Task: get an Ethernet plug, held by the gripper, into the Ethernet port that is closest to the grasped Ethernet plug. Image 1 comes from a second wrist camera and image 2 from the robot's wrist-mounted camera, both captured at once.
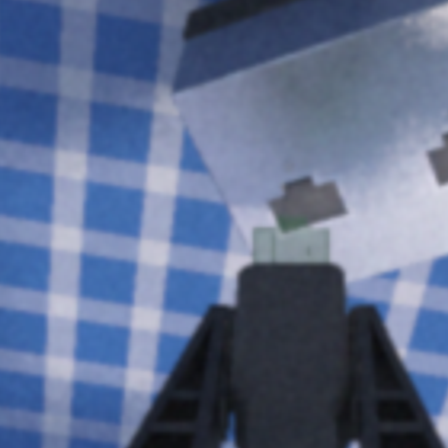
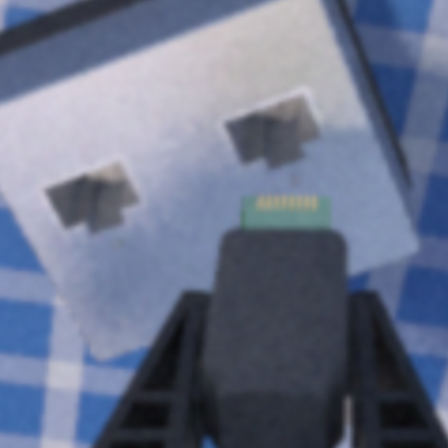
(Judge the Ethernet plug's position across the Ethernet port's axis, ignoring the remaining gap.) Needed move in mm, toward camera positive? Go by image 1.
-4.3 mm

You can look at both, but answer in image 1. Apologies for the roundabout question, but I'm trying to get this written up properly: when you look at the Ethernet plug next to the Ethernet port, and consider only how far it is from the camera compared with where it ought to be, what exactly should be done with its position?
Move it farther from the camera

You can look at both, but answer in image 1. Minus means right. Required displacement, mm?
-2.2 mm

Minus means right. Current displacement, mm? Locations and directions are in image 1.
2.2 mm

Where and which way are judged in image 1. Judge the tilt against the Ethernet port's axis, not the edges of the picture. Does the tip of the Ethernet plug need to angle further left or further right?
Further right

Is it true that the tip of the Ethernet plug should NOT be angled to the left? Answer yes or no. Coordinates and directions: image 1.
yes

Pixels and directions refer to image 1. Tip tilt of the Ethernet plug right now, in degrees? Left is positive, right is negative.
+3°

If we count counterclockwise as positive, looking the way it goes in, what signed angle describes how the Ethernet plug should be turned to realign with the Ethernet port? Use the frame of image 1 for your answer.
21°

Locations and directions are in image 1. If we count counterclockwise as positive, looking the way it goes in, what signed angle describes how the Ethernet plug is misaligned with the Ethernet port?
-21°
